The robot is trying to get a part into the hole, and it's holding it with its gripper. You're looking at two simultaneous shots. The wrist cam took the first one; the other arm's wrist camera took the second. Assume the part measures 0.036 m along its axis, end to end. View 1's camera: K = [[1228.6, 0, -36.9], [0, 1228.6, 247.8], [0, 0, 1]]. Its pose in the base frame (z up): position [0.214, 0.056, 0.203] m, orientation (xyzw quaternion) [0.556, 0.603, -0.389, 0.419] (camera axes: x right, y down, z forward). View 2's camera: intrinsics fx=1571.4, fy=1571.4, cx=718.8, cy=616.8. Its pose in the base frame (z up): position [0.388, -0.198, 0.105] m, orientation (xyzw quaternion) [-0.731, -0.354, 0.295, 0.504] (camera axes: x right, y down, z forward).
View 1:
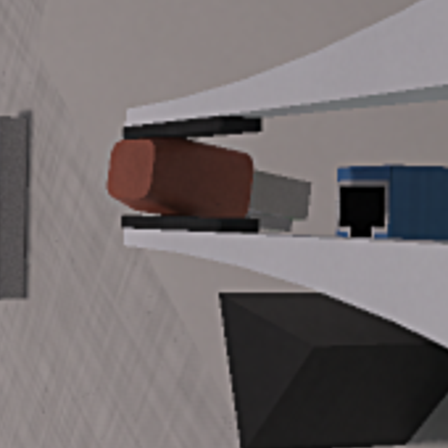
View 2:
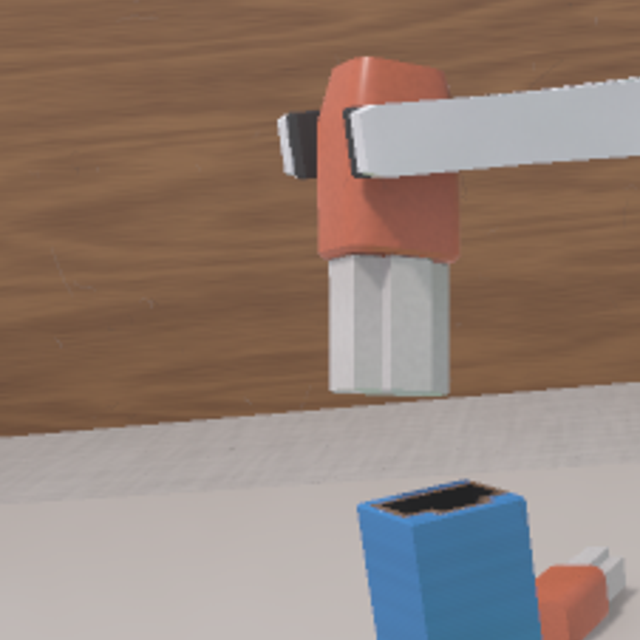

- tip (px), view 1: (285, 201)
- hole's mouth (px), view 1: (361, 206)
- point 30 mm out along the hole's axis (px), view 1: (214, 203)
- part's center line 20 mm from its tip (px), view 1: (202, 183)
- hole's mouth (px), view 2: (440, 499)
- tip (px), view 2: (389, 394)
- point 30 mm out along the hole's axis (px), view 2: (405, 239)
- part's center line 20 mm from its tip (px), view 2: (389, 215)
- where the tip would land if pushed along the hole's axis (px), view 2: (405, 505)
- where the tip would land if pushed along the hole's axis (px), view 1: (346, 202)

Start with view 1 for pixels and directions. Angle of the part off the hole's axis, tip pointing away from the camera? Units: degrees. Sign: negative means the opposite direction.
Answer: 12

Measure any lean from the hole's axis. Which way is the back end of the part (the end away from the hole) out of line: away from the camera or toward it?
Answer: Toward it

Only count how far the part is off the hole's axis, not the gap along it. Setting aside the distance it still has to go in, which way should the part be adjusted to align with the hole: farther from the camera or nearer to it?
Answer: Nearer

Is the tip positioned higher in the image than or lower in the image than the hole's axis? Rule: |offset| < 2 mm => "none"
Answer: none

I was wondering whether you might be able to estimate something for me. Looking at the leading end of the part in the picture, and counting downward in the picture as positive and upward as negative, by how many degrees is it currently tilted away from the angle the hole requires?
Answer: +7°

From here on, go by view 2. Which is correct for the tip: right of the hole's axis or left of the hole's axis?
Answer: left

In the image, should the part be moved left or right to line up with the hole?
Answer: Right

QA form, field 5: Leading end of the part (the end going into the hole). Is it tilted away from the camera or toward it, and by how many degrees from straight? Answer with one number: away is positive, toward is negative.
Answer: -12°

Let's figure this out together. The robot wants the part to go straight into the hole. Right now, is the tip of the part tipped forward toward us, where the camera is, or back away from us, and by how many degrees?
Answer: Forward toward us, 12 degrees.
